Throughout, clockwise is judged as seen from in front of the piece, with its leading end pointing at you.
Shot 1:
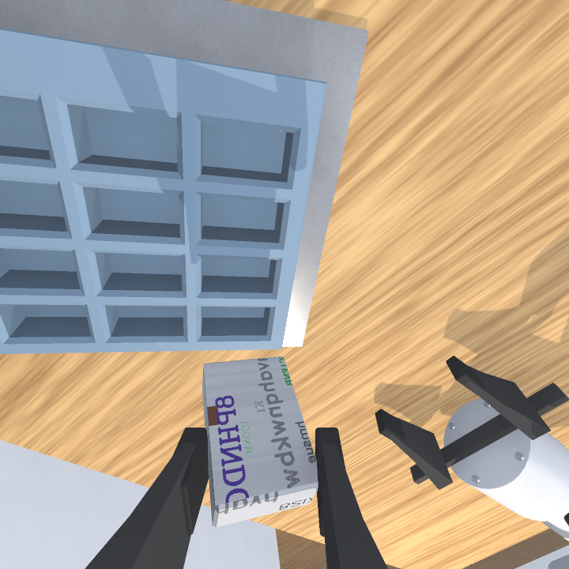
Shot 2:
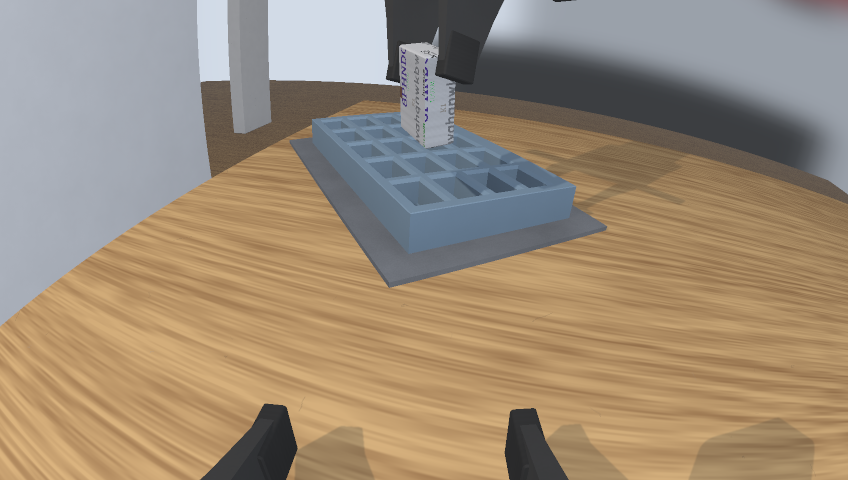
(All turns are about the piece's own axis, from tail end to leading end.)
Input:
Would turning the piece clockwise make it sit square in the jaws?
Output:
yes
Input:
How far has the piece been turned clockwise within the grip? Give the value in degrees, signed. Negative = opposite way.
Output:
-12.7
